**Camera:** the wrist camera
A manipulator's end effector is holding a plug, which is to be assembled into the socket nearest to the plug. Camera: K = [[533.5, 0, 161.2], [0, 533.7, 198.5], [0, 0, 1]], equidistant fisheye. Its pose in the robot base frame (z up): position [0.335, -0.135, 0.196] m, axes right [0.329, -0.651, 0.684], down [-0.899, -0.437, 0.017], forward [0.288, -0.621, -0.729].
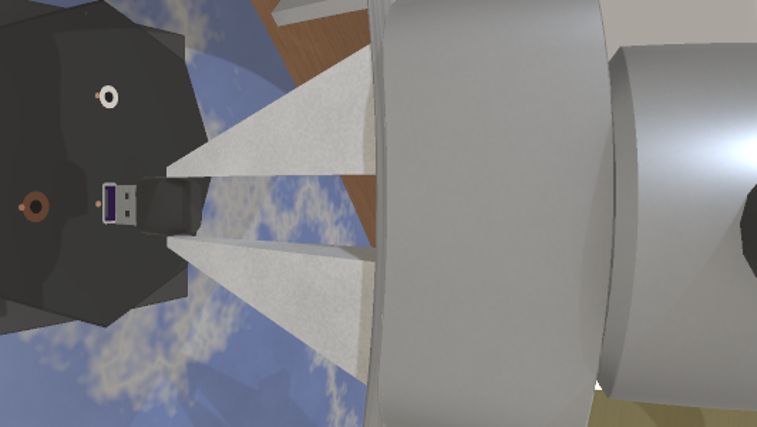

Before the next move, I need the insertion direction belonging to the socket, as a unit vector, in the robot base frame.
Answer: [0.00, 0.00, -1.00]
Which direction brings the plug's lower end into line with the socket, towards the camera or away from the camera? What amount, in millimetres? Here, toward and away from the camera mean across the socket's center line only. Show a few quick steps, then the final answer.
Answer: Tip at (120, 204), socket at (109, 203)
Gap along the axis ≈ 15.1 mm
Pushed straight in, it lands at (92, 203)
Its miss has a component of 17.6 px towards the camera
Scale that way ≈ 2.36 px/mm
Offset = 17.6 / 2.36 = 7.5 mm
=> 7.5 mm away
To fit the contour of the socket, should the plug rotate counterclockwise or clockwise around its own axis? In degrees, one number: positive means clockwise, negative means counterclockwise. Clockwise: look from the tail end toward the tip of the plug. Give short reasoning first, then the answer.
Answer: Across its tip, its midline runs from (120, 185) to (120, 223)
Matched to the socket, that would run from (120, 185) to (120, 223)
So it's rolled about 0°
=> 0
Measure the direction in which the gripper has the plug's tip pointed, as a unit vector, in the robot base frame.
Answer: [-0.02, 0.03, -1.00]
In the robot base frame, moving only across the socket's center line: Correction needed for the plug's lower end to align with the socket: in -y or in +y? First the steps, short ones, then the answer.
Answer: Move down in the image ≈ -0.2 mm, along [-0.91, -0.40, 0.00]
Move away from the camera ≈ 7.5 mm, along [0.40, -0.91, 0.00]
y: -0.2 × -0.4 + 7.5 × -0.91 = -6.7 mm
=> -y
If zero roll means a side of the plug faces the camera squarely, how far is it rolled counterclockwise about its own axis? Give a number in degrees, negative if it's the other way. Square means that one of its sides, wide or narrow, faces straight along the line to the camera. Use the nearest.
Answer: 4
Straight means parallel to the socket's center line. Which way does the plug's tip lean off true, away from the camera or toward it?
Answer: Toward
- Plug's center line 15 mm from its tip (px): (153, 205)
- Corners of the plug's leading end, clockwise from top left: (114, 185), (125, 185), (126, 223), (115, 223)
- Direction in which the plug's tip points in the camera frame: [-0.71, -0.02, 0.70]
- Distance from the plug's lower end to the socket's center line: 7.5 mm
